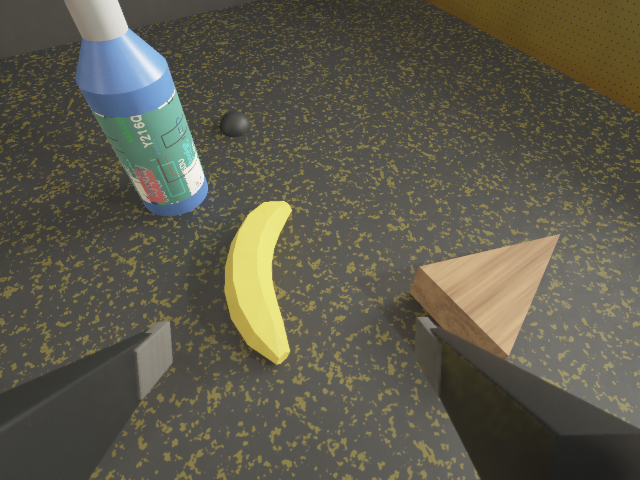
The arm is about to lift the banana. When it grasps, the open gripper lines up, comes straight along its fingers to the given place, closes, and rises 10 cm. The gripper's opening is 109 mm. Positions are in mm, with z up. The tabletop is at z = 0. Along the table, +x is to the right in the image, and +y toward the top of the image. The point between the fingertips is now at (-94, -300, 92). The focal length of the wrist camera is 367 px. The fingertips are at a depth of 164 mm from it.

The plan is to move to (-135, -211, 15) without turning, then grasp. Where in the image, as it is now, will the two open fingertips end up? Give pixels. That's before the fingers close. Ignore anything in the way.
(178, 267) and (321, 265)

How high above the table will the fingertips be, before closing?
15 mm

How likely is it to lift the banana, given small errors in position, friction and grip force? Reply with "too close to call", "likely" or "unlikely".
likely
